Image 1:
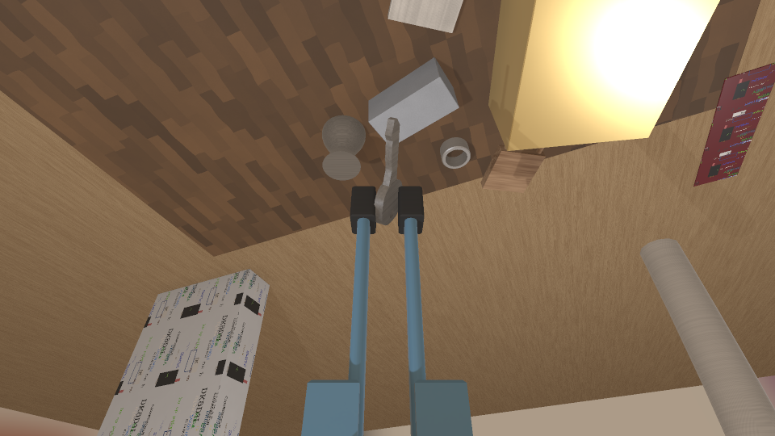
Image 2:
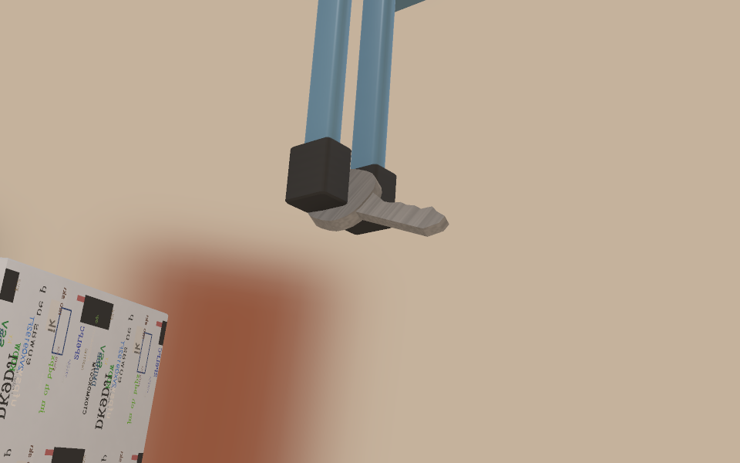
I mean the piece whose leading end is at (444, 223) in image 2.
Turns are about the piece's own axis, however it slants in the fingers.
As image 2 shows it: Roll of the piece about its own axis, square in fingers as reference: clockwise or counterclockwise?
clockwise
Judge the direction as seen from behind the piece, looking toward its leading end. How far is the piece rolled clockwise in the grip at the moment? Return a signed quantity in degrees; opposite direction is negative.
-27
